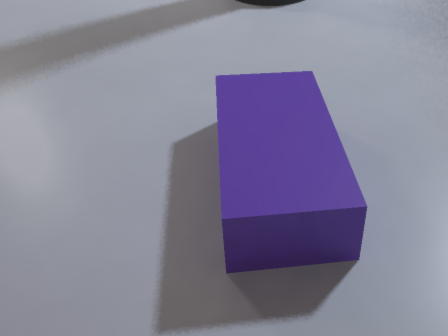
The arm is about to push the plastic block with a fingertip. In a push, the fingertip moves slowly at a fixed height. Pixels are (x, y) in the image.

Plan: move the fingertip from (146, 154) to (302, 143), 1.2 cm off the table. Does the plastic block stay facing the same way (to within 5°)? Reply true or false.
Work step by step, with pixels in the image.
In the image, it goes mostly right.
The center of mass is at (276, 154). Projected to the push's height, it's at (276, 160).
The push's line passes above the center of mass.
Pushing right, above the center of mass, turns it clockwise.
Answer: false
